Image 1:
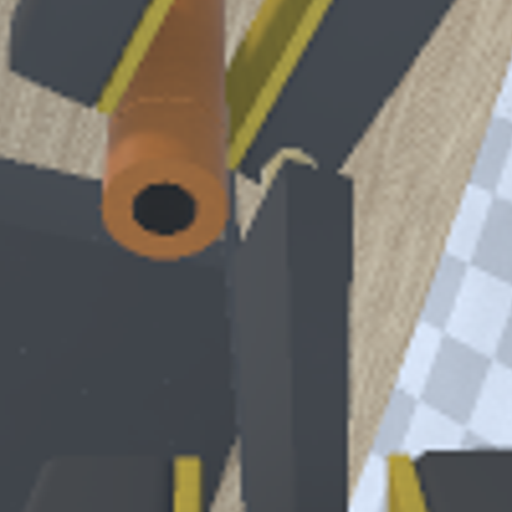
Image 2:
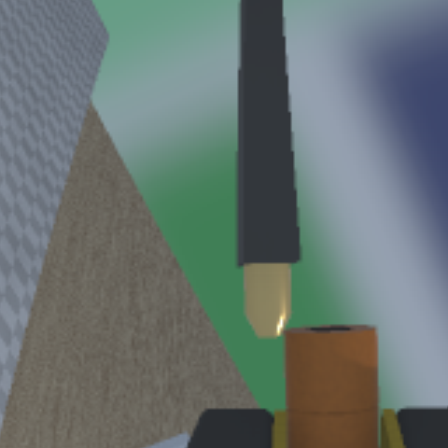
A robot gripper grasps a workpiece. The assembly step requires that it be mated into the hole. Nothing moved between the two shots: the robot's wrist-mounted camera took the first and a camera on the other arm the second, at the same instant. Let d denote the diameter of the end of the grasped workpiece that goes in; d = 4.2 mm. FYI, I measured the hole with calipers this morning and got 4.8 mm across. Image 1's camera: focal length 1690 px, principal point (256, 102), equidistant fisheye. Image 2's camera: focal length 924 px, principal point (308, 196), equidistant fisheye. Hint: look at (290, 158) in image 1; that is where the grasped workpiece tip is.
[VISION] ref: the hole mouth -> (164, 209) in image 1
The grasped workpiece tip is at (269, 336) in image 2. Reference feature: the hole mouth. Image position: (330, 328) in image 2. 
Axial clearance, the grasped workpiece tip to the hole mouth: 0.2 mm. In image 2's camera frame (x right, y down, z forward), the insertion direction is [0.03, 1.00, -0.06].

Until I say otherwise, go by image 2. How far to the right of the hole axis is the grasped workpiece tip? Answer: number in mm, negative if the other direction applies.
-5.7
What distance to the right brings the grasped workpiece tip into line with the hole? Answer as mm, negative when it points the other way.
5.7
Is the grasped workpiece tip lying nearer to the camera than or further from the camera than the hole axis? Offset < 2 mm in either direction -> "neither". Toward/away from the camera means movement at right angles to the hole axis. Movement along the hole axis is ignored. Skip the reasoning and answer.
nearer
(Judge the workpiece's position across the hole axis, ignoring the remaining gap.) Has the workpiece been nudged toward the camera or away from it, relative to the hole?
Toward it
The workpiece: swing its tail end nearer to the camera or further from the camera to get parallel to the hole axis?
nearer
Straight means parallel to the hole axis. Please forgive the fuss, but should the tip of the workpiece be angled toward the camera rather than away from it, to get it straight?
No
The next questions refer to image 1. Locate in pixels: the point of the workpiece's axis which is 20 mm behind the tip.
(295, 362)
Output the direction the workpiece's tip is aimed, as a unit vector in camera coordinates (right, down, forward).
[0.00, -0.60, 0.80]
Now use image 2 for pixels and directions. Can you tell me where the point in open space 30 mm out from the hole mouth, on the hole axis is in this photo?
(320, 26)
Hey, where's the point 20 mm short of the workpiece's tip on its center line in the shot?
(262, 114)
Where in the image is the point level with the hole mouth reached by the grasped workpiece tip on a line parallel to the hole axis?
(269, 338)
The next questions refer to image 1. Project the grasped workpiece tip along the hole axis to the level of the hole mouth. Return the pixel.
(290, 157)
